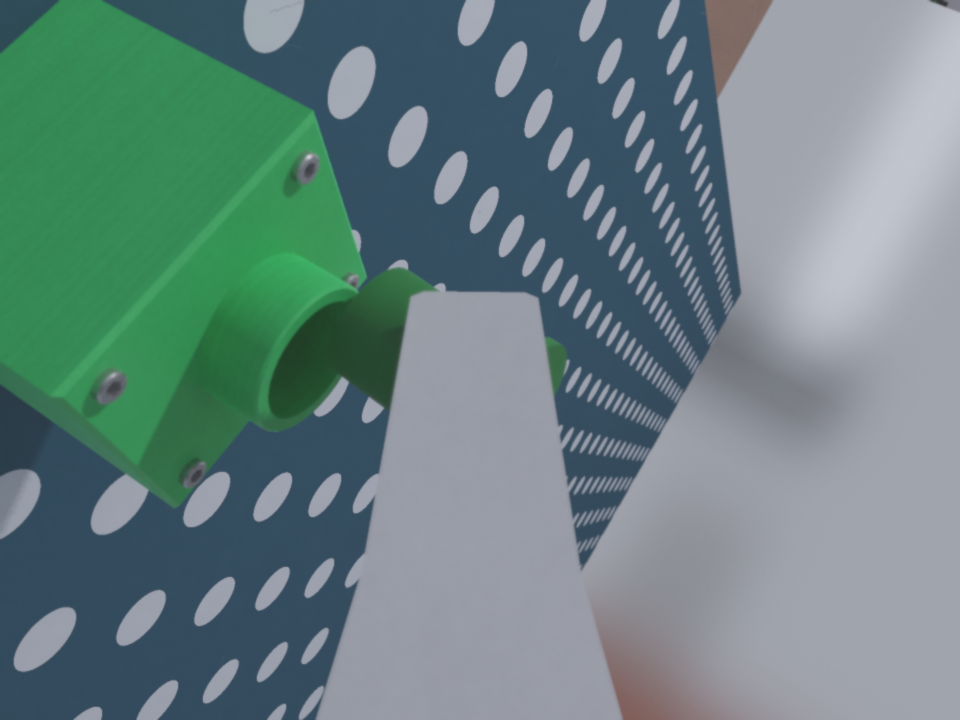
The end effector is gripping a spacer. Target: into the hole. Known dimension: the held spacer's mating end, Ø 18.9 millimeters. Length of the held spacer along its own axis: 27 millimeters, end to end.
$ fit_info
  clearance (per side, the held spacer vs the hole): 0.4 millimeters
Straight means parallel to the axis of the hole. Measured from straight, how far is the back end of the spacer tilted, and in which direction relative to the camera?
2°, toward the camera
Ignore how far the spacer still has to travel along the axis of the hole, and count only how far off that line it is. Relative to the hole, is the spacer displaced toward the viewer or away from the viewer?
Away from the viewer
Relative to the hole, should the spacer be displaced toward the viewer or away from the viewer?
Toward the viewer
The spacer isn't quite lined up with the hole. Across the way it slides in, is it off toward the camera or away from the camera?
away
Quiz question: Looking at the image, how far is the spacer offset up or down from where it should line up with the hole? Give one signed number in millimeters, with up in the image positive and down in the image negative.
+9.5 mm
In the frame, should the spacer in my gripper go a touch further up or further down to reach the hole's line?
down
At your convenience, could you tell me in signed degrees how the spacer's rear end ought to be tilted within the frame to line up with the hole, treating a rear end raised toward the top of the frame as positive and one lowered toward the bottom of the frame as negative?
+4°
